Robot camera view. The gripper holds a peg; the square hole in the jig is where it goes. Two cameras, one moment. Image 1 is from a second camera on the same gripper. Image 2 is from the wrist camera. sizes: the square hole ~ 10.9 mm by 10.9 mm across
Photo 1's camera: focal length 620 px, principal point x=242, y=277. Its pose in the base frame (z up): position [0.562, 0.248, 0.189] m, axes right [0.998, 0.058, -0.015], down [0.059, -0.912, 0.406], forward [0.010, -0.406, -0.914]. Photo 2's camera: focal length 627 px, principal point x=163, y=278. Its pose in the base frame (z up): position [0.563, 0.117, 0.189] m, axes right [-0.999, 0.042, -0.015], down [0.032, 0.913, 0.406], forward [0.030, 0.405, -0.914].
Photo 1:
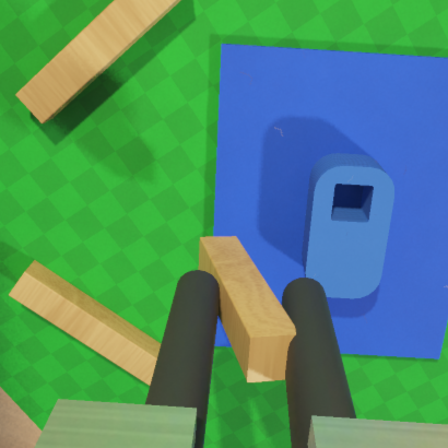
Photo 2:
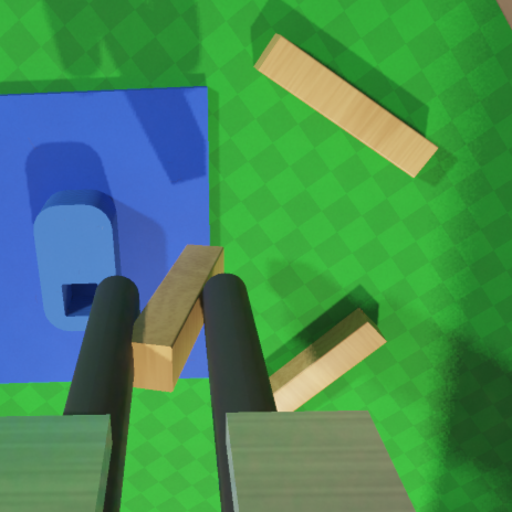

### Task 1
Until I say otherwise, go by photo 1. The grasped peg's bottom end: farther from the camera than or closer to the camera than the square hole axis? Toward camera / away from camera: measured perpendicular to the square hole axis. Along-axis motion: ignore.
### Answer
farther
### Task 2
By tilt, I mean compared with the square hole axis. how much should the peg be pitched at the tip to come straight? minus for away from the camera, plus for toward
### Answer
-4°
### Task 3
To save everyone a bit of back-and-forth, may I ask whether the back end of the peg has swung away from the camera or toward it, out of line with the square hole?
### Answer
Away
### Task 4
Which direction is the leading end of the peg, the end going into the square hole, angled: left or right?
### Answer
left
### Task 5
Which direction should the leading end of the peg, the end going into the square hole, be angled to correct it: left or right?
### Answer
right
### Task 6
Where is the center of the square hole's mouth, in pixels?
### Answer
x=352, y=203
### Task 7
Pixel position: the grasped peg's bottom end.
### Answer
x=217, y=254
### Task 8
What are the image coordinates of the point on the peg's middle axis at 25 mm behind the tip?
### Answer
x=238, y=293
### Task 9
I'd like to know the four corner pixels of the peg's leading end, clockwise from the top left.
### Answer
x=199, y=236, x=237, y=236, x=234, y=270, x=198, y=272
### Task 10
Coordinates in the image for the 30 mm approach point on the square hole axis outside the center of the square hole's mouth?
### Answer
x=370, y=240
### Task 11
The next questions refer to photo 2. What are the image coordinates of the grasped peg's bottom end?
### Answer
x=205, y=263
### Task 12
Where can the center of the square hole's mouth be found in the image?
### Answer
x=81, y=300
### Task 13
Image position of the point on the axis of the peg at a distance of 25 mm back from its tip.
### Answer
x=183, y=301
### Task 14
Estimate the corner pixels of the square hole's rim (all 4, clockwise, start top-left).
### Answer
x=61, y=284, x=97, y=283, x=100, y=315, x=65, y=316
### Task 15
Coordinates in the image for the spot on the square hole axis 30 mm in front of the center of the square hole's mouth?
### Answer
x=65, y=351
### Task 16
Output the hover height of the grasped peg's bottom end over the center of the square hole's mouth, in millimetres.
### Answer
9
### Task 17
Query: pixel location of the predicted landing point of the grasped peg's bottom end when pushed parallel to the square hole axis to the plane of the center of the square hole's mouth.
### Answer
x=203, y=251
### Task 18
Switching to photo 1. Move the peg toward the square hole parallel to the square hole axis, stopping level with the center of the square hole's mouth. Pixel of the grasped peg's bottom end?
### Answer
x=219, y=243
